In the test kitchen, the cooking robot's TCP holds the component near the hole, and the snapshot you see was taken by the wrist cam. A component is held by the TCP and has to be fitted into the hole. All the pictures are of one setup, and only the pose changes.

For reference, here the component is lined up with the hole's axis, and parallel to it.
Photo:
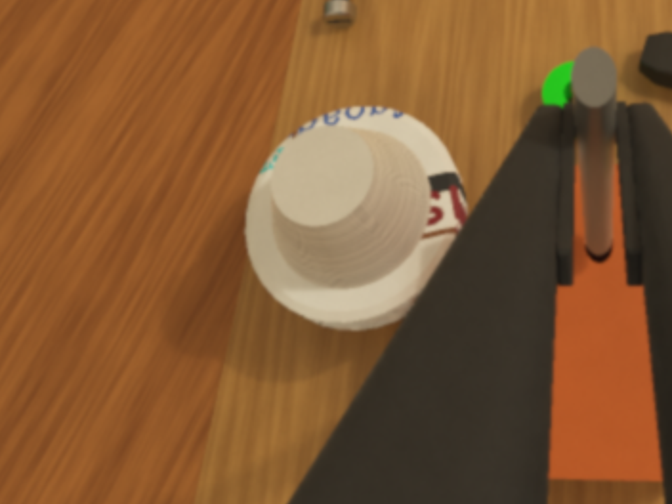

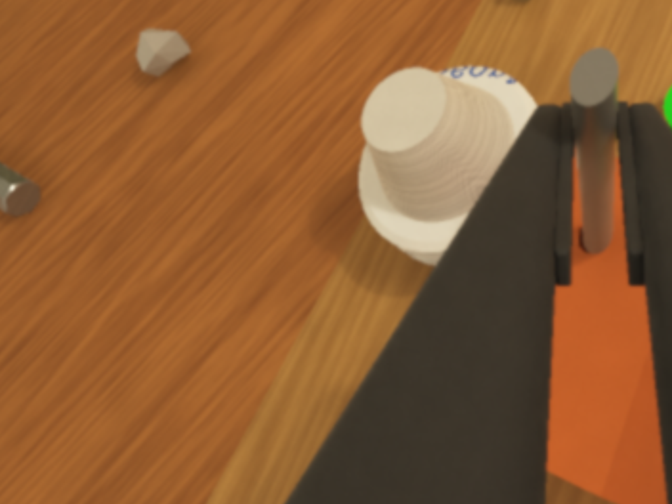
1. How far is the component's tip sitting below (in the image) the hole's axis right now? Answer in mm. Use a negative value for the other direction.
1.1

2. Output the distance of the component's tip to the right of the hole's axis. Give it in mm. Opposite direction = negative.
1.5

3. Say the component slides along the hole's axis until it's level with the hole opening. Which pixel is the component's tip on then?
[600, 236]

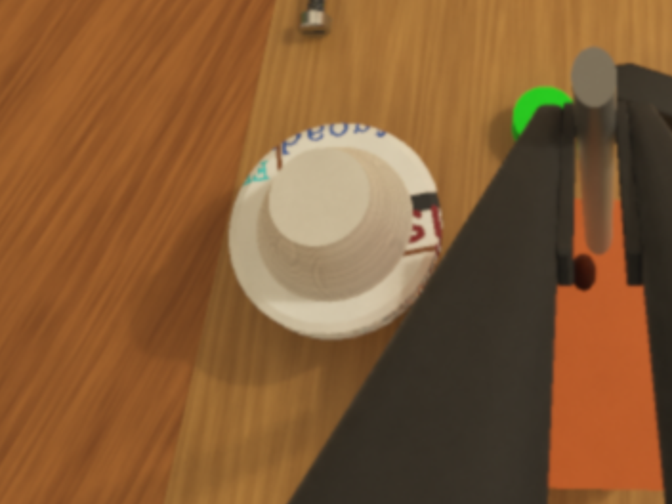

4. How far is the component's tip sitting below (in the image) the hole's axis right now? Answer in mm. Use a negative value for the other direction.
-2.5

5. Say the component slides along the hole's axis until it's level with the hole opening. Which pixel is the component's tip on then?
[583, 261]

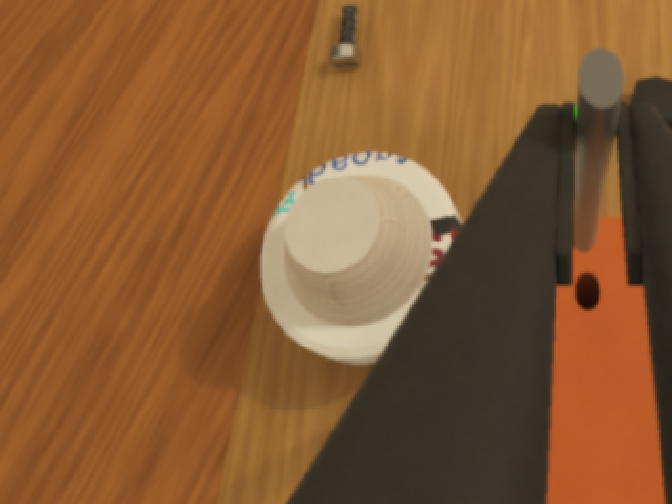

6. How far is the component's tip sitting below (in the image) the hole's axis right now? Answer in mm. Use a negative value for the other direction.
-6.5

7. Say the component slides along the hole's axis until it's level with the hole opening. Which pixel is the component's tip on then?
[586, 262]

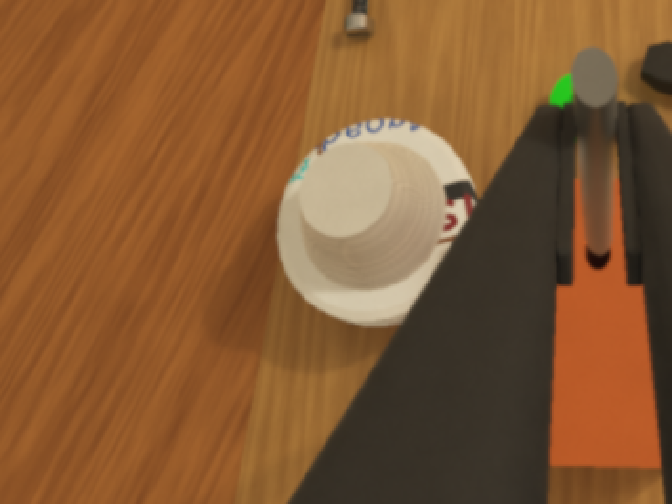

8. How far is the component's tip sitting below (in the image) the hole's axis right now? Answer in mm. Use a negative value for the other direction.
1.6

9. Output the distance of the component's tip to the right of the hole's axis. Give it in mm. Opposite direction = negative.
1.0

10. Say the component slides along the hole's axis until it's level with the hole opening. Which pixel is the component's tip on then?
[602, 258]

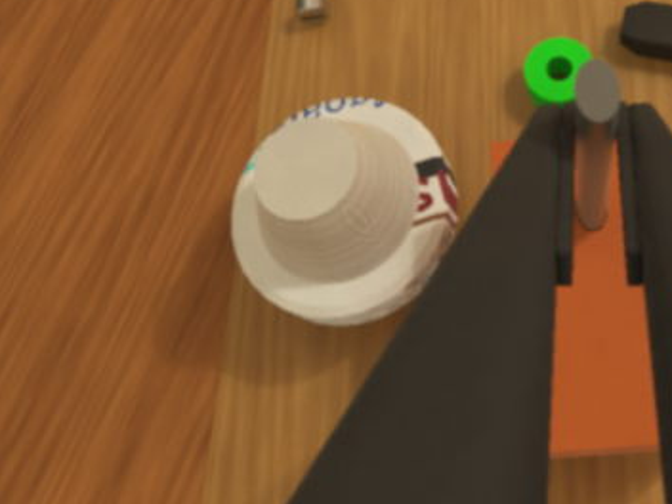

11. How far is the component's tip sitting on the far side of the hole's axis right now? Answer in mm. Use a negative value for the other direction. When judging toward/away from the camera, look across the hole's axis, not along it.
0.0

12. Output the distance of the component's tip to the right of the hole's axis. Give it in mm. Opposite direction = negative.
0.0

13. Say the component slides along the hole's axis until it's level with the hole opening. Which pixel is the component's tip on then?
[591, 210]

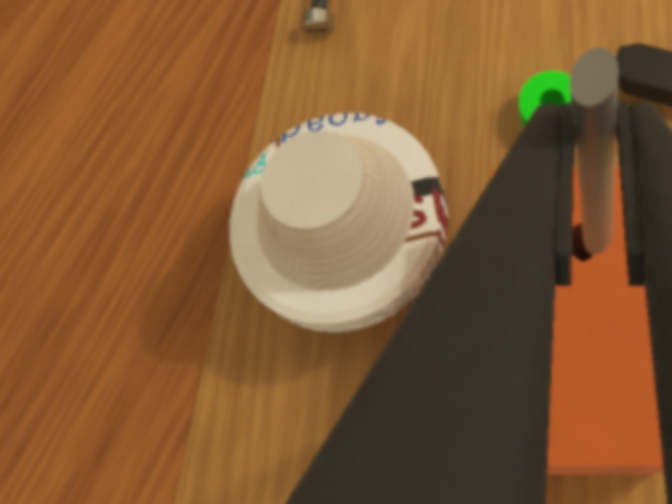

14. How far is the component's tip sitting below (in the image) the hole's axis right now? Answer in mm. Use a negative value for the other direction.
2.6

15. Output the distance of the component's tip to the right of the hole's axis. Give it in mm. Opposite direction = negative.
2.7

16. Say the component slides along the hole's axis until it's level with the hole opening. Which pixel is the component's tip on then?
[594, 253]
